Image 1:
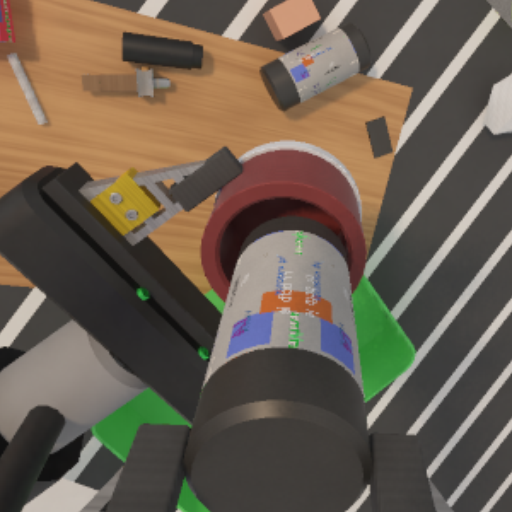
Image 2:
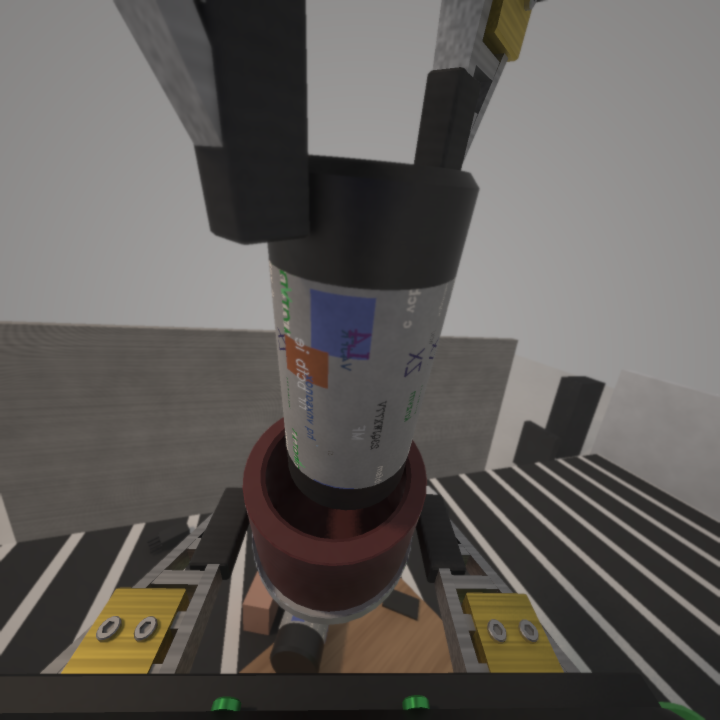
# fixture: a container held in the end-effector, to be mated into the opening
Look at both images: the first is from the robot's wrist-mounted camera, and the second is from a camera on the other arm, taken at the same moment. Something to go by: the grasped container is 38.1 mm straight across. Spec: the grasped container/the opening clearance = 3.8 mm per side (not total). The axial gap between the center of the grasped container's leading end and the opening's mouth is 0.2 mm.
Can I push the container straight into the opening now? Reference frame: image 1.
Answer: No. Shift the container 3.4 mm left. Then slide it straight in.
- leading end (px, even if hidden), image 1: (293, 261)
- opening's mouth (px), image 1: (283, 258)
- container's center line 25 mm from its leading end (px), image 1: (290, 305)
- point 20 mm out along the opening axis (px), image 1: (280, 292)
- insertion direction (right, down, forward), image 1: [-0.02, -0.39, 0.92]
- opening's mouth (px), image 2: (337, 461)
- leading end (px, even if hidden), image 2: (346, 456)
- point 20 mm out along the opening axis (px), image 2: (340, 418)
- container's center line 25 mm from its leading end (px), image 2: (351, 400)
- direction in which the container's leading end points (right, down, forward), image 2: [-0.08, 0.83, 0.55]
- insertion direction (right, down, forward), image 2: [-0.08, 0.83, 0.55]
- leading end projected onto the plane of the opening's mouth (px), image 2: (346, 457)
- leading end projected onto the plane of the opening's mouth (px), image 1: (293, 261)
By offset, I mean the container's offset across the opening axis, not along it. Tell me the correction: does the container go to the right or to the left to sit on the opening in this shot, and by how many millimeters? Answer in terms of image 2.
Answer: To the left, 2.9 millimeters
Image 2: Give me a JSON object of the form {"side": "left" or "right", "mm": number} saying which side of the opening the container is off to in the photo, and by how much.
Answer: {"side": "right", "mm": 2.9}
